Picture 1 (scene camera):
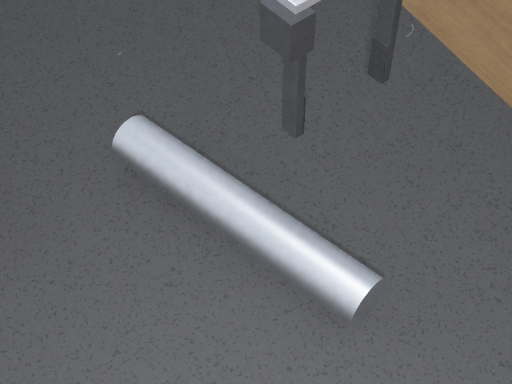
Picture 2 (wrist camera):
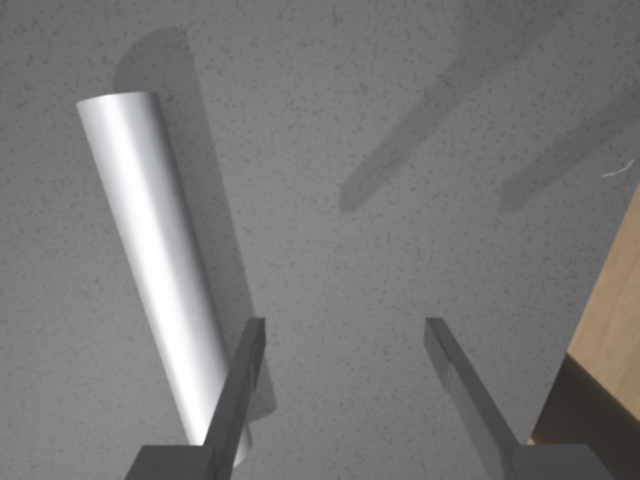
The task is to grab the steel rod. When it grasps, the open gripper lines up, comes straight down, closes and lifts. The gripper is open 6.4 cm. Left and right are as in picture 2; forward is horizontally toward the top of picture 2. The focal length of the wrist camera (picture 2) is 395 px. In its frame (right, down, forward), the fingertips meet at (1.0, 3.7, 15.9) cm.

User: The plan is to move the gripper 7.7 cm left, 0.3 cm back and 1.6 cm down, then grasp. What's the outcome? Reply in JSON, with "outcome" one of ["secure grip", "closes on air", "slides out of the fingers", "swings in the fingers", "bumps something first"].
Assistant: {"outcome": "closes on air"}
